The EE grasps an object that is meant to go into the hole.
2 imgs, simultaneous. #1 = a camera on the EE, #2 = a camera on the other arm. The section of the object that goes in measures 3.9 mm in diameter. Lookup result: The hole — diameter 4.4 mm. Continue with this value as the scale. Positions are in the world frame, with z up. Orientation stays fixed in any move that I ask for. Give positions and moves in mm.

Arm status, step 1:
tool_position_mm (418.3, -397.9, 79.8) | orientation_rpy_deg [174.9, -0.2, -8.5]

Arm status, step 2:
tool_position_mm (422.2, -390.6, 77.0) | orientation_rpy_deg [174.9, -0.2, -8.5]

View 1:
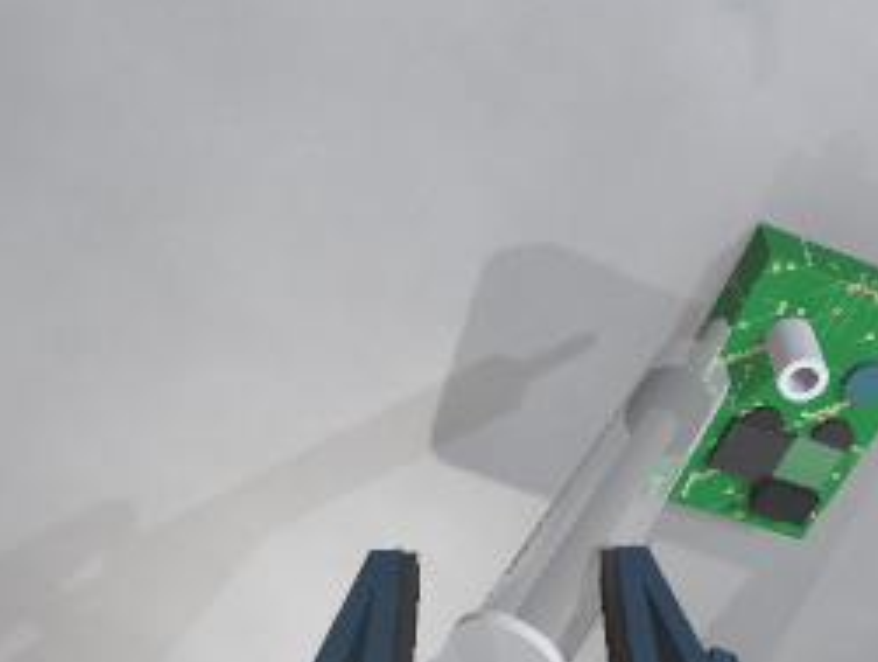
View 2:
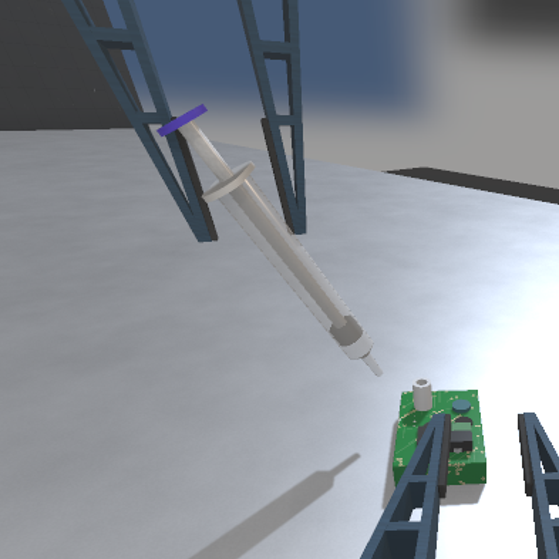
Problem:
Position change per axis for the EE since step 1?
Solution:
(3.9, 7.3, -2.8)
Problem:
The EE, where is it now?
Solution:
(422.2, -390.6, 77.0)
